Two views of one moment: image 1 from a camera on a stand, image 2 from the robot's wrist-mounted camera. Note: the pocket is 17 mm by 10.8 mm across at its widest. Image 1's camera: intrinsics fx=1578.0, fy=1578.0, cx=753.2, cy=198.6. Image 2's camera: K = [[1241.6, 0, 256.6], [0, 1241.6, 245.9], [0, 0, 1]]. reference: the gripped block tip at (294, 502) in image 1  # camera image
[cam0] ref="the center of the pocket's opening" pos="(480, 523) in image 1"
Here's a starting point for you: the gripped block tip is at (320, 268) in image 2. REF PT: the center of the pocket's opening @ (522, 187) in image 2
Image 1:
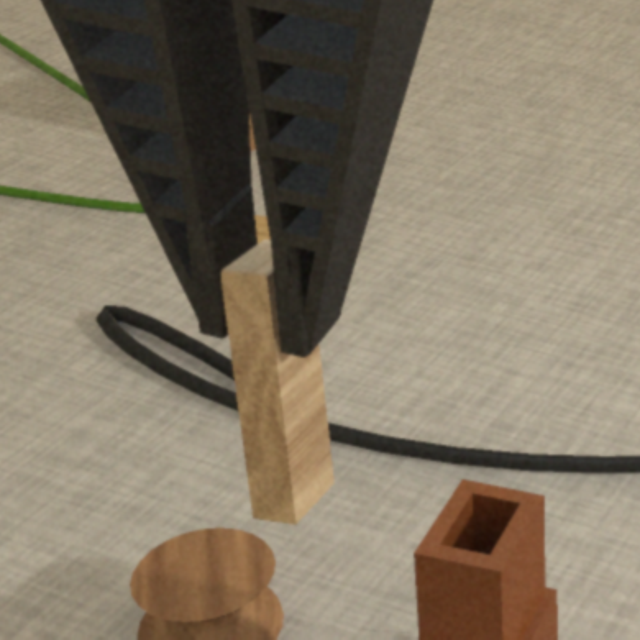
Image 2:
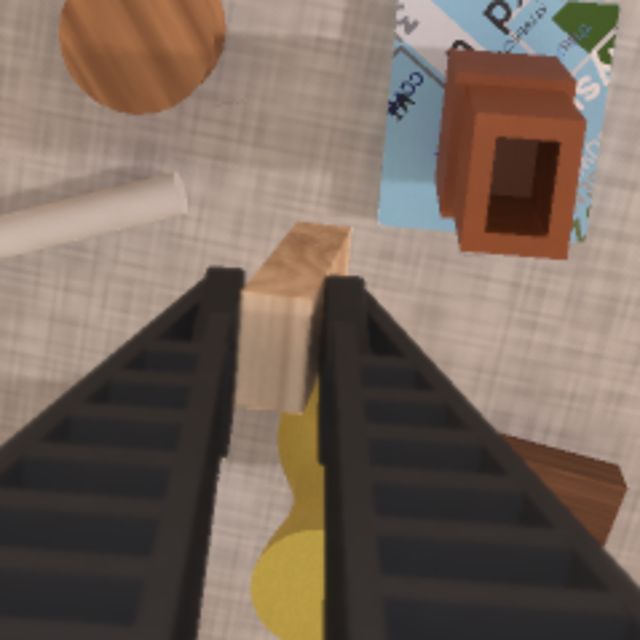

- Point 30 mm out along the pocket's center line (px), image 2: (543, 240)
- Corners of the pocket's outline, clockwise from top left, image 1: (472, 493), (520, 503), (490, 555), (439, 544)
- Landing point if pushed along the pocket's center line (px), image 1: (298, 537)
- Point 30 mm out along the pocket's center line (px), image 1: (476, 402)

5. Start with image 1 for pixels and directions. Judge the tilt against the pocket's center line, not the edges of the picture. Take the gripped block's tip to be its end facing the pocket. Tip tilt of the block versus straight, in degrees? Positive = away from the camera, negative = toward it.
-8°

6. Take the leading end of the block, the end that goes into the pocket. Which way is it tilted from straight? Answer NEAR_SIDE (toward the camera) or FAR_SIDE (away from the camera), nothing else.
NEAR_SIDE
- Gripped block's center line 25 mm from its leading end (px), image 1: (281, 388)
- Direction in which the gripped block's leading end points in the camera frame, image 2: [0.17, -0.19, 0.97]

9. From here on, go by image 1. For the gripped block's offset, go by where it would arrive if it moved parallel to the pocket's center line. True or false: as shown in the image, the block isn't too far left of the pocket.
False

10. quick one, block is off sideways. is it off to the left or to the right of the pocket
to the left
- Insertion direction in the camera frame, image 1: [-0.05, 0.88, 0.47]
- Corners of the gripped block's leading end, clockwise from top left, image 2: (297, 221), (352, 226), (343, 315), (290, 309)
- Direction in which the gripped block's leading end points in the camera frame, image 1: [0.00, 0.93, 0.36]
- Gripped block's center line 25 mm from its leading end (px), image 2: (300, 303)
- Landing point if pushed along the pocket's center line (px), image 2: (323, 252)

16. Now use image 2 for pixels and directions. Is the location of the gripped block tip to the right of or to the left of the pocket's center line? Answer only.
Left

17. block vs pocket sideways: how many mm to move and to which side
35.0 mm, right

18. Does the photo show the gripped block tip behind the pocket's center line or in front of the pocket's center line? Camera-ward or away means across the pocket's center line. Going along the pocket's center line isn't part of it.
Behind
